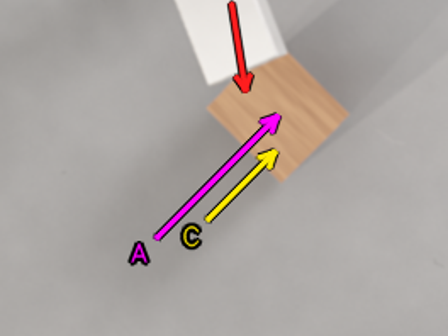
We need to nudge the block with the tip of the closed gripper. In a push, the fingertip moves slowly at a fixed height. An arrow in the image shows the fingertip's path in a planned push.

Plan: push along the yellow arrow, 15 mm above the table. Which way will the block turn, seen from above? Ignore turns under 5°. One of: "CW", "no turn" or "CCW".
CCW
